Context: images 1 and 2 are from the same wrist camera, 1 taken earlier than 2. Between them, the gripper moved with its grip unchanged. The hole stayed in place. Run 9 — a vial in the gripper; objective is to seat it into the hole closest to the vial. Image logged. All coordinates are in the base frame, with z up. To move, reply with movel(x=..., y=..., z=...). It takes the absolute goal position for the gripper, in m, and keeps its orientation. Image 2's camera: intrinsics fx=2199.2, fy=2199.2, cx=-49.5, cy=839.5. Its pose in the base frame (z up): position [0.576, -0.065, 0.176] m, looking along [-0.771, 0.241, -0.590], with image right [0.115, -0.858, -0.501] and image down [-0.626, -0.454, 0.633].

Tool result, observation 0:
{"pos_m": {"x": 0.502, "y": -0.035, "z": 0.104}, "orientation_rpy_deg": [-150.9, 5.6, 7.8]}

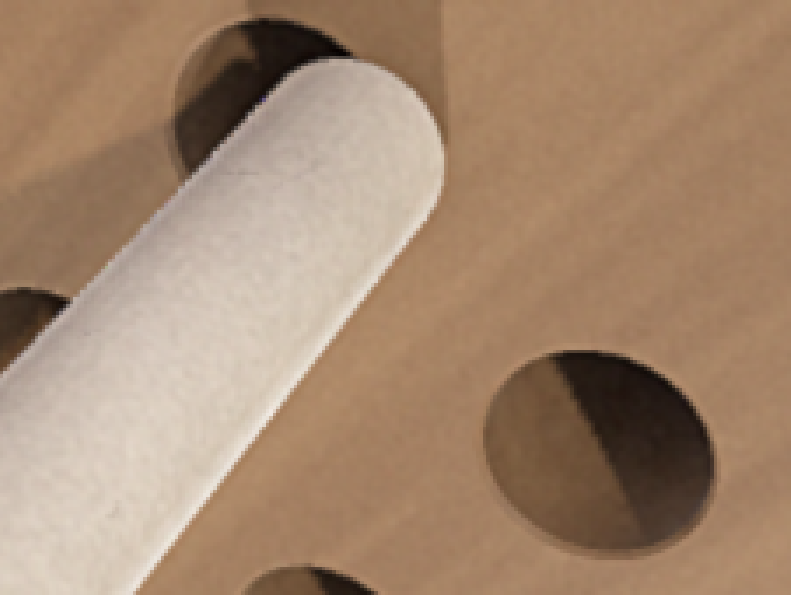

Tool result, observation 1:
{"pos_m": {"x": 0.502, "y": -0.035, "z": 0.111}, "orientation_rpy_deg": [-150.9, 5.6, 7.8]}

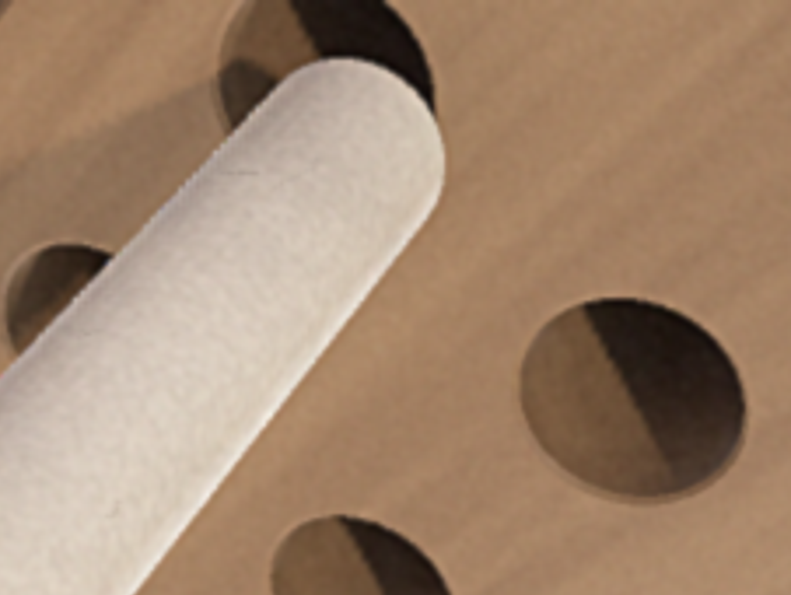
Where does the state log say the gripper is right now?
{"x": 0.502, "y": -0.035, "z": 0.111}
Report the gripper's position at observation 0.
{"x": 0.502, "y": -0.035, "z": 0.104}
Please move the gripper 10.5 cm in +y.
movel(x=0.502, y=0.070, z=0.111)
